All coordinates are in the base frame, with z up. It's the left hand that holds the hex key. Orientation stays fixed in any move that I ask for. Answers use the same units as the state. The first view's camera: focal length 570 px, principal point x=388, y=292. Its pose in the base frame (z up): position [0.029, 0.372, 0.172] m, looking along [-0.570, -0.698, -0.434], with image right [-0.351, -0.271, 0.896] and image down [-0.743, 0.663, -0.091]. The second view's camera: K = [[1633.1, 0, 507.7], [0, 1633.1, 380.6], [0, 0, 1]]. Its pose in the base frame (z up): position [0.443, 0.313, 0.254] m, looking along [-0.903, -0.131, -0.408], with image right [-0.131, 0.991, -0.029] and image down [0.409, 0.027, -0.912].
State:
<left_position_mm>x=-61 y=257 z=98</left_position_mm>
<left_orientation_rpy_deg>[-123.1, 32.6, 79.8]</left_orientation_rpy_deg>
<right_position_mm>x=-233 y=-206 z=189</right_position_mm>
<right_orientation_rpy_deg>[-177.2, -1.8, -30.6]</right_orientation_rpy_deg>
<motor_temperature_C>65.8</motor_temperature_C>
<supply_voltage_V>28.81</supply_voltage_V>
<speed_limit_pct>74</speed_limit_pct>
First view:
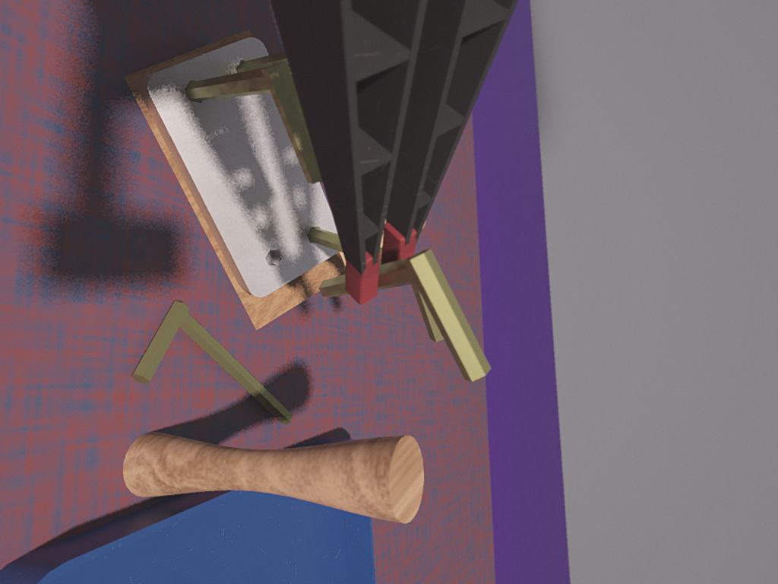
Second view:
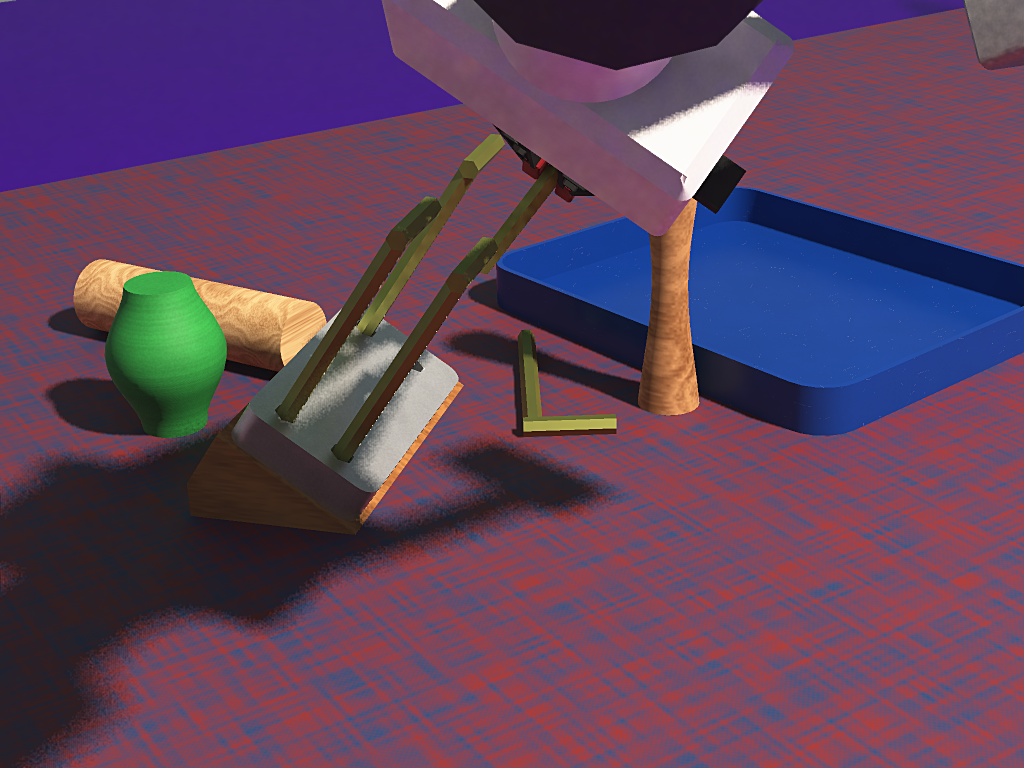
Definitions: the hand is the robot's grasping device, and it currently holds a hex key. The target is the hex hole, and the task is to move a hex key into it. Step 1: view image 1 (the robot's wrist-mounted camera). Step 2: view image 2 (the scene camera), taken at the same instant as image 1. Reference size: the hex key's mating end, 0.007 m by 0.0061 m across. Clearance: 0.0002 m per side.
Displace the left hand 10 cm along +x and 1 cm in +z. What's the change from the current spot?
x=100 y=0 z=10
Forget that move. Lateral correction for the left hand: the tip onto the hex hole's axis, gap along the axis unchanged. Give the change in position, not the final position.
x=3 y=-1 z=0
